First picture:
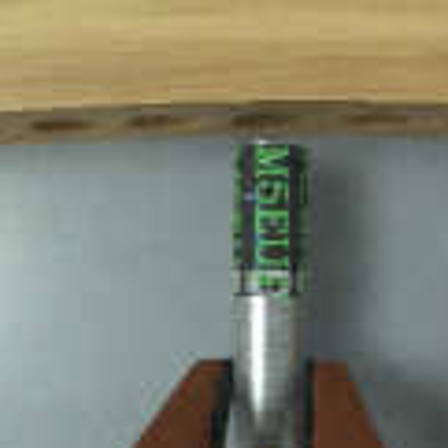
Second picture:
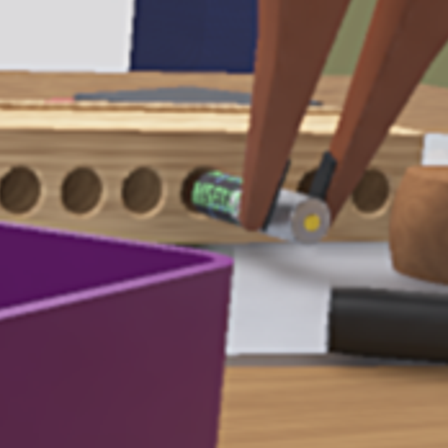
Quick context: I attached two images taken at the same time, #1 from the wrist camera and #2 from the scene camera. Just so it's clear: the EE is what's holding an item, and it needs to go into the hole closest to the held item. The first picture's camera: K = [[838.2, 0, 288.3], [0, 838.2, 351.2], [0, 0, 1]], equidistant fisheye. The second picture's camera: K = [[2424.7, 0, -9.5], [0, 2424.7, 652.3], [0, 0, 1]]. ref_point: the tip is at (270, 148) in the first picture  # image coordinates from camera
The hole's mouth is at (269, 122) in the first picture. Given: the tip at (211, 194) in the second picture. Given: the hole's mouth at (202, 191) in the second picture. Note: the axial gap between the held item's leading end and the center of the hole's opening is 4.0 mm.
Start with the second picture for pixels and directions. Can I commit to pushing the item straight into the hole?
Yes. It's lined up and straight, so guide it straight in.

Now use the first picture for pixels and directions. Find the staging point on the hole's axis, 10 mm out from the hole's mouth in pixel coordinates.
(269, 189)

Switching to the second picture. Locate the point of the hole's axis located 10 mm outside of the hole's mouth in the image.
(223, 197)

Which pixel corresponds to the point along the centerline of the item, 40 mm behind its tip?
(300, 219)

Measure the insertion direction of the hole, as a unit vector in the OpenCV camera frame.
[-0.41, -0.30, 0.86]

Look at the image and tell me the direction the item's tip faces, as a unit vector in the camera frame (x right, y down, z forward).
[-0.41, -0.30, 0.86]

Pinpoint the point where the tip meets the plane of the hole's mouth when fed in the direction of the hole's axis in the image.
(203, 191)

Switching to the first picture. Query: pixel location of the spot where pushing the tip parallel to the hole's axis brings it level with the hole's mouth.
(270, 122)

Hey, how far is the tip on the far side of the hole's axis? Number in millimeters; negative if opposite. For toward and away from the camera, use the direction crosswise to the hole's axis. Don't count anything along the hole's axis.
0.0

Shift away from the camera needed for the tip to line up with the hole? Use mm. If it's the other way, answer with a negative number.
0.0
